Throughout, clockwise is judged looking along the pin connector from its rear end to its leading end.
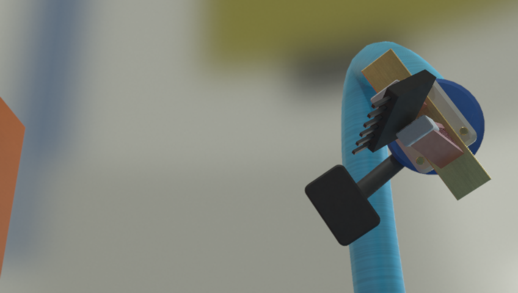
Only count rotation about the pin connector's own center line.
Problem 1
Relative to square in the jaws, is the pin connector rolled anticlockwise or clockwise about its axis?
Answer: Clockwise

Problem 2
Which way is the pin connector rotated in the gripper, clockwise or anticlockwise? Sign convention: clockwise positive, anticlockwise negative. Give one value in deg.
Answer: 19
